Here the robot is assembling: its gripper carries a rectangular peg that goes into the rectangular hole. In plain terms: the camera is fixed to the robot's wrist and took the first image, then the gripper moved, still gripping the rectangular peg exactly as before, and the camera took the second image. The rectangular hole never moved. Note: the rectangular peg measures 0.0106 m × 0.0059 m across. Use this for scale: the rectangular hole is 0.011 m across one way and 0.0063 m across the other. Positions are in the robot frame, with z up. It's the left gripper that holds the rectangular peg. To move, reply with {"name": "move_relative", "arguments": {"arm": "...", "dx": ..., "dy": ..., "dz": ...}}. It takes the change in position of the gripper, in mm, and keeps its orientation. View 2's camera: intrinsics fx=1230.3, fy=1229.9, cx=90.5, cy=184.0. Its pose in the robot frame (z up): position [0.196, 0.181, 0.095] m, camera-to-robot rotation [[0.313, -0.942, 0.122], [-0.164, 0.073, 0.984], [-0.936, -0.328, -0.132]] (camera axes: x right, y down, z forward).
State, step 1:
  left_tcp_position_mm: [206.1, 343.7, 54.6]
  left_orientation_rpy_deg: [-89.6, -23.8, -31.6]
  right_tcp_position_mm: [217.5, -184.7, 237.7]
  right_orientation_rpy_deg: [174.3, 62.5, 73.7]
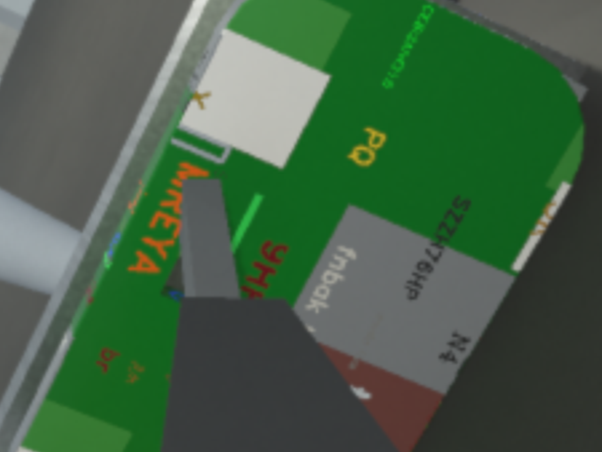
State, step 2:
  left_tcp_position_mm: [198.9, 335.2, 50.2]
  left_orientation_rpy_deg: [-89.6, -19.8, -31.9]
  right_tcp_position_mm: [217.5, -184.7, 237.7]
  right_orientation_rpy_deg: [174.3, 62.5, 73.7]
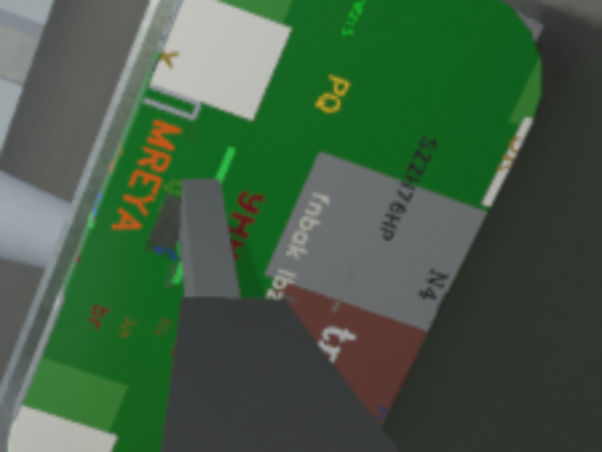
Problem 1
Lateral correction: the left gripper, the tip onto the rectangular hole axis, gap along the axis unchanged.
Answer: {"name": "move_relative", "arguments": {"arm": "left", "dx": -7.9, "dy": 3.4, "dz": -0.2}}

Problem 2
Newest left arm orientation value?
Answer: [-89.6, -19.8, -31.9]

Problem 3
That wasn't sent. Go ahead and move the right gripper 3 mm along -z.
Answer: {"name": "move_relative", "arguments": {"arm": "right", "dx": 0.0, "dy": 0.0, "dz": -3.0}}
